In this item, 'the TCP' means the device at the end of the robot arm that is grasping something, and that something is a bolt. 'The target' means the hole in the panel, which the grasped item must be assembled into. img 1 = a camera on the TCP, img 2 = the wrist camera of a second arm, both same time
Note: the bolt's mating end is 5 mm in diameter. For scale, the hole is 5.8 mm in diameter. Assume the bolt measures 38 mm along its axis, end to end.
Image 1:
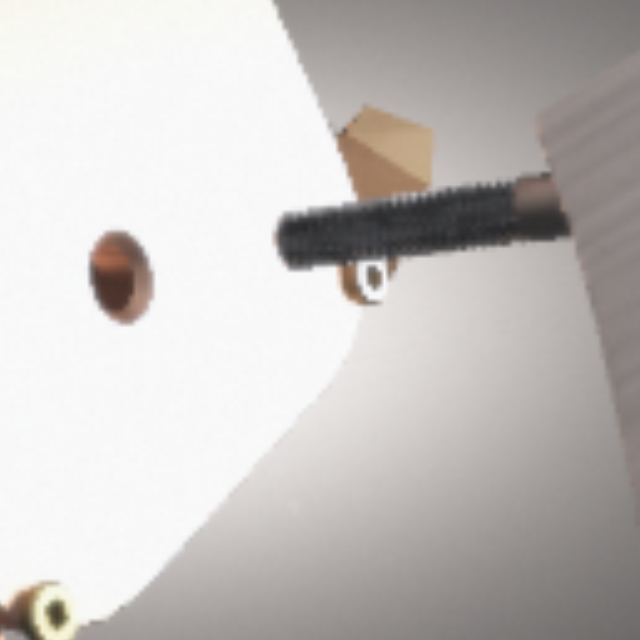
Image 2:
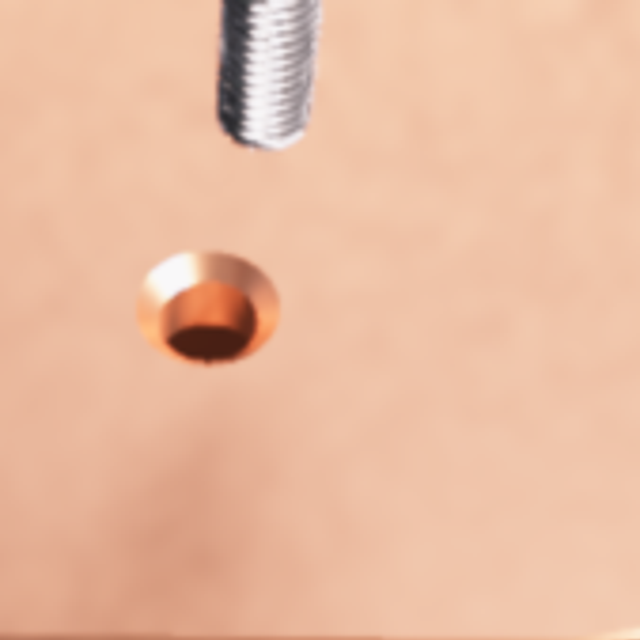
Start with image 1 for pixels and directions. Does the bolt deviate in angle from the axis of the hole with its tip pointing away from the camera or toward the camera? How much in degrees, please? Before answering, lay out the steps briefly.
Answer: If it were straight, the bolt would be seen about 53° from end-on
It's seen about 55° from end-on
Its rear end leans 55 - 53 = 2° away from the camera, so its tip points toward the camera
Answer: toward, 2°

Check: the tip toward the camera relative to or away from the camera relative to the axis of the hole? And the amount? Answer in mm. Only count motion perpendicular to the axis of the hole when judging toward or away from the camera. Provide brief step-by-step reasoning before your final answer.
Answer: Image 1: tip at (290, 241), hole at (121, 277)
Image 2: tip at (262, 115), hole at (208, 308)
Let g be the gap along the axis, d the offset away from image 1's camera, and s the offset downward in image 1
s ≈ -0.6 mm
In image 1 it looks 13.4 mm out along the axis: 0.75 g + 0.66 d = 13.4
In image 2 it looks 2.6 mm across the axis (right is positive): 0.92 d - 0.38 s = 2.6
Solving: g = 15.6 mm, d = 2.6 mm
Answer: away, 2.6 mm
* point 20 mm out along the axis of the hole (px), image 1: (317, 244)
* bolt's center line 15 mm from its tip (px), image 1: (459, 218)
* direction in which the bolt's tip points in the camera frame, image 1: [-0.71, 0.13, 0.70]
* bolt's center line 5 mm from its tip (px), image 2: (268, 46)
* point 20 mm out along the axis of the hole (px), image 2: (214, 46)
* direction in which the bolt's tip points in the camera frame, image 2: [0.04, 0.40, 0.91]
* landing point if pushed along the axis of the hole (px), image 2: (253, 314)
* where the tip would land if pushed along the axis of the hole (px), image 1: (140, 267)

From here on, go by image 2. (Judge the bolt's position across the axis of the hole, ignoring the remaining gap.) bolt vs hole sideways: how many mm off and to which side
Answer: 2.6 mm, right

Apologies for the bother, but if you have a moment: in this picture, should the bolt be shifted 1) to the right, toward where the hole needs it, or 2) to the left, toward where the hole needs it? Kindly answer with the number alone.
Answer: 2
